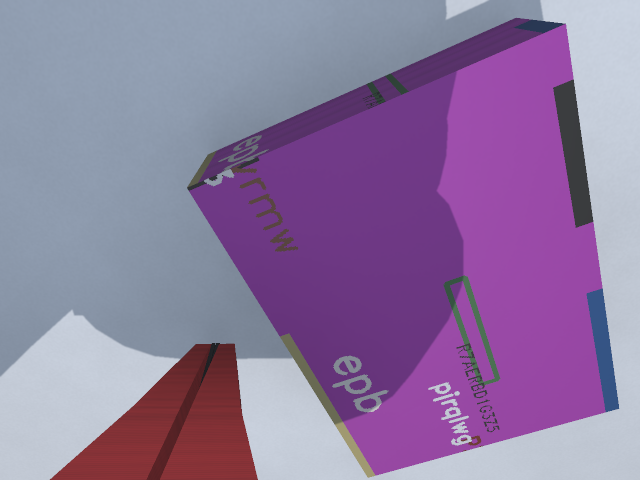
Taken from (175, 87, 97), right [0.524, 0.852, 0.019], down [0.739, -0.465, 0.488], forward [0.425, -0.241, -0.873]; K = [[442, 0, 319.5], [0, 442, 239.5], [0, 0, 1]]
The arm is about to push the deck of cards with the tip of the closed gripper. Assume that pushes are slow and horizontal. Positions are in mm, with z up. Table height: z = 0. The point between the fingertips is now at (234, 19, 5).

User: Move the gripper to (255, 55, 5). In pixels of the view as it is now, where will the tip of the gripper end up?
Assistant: (367, 344)

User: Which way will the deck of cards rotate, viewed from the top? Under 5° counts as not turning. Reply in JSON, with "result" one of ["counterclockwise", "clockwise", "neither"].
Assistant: {"result": "counterclockwise"}

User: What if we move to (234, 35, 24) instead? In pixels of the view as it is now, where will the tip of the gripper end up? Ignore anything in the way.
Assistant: (256, 382)

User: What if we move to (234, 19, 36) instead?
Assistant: (190, 452)

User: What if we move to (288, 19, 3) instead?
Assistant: (318, 450)
